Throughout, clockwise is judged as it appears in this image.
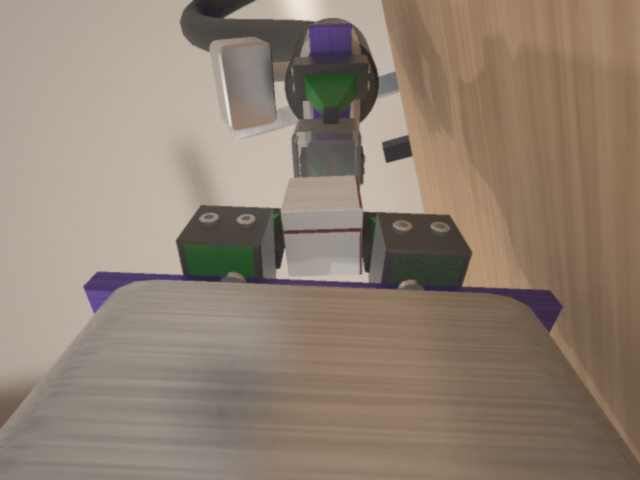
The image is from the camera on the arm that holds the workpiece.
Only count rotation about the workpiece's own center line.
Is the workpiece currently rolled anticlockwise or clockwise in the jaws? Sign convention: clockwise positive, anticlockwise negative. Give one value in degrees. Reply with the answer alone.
-5

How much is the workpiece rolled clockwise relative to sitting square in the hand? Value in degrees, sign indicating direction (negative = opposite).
-5
